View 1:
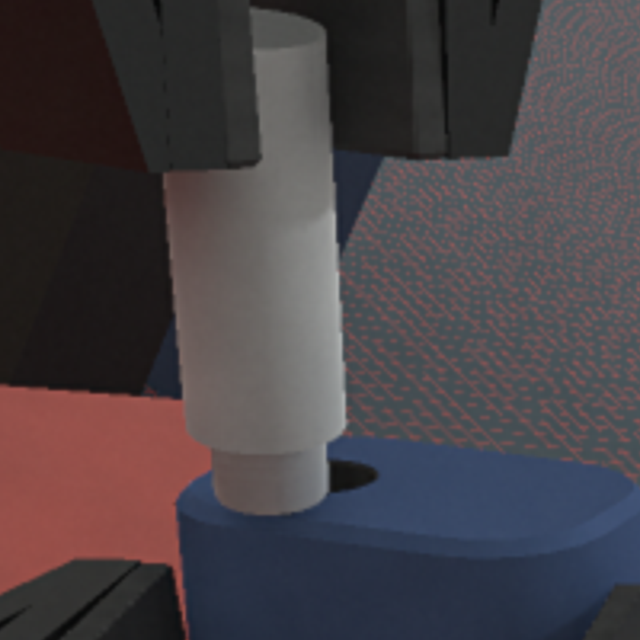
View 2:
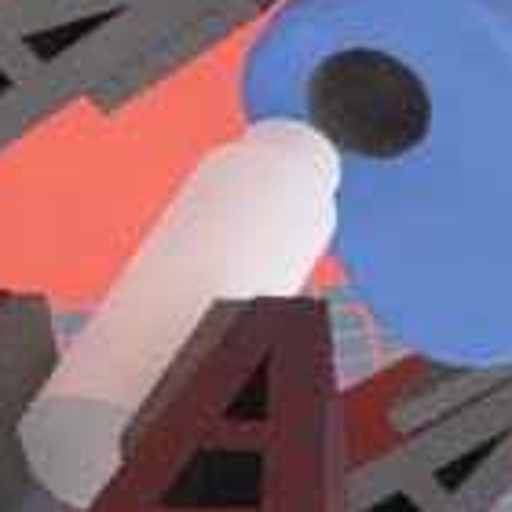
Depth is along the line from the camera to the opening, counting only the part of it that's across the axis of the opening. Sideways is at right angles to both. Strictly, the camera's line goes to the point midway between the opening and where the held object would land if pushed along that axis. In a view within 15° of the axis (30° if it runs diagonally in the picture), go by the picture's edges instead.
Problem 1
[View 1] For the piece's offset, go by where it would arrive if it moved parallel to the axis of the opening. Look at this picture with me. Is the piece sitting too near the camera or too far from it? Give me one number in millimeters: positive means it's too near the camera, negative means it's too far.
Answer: +6 mm
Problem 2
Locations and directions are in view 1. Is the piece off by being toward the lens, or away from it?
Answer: Toward the lens, 6 mm.
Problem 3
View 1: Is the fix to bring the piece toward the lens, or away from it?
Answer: Away from the lens, 6 mm.
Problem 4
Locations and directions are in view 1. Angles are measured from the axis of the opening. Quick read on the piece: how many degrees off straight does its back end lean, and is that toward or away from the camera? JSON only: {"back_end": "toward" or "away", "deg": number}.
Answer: {"back_end": "toward", "deg": 8.8}
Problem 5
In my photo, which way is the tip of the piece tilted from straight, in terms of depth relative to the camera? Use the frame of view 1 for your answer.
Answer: Away from the camera
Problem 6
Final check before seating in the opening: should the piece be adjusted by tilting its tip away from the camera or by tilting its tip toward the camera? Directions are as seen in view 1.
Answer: It should be adjusted by tilting its tip 8.8° toward the camera.
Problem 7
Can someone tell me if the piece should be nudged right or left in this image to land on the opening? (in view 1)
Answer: It should be nudged right.
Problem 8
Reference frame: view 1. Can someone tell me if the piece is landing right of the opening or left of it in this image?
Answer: It's landing left of it.
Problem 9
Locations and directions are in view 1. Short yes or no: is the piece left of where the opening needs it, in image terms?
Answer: Yes
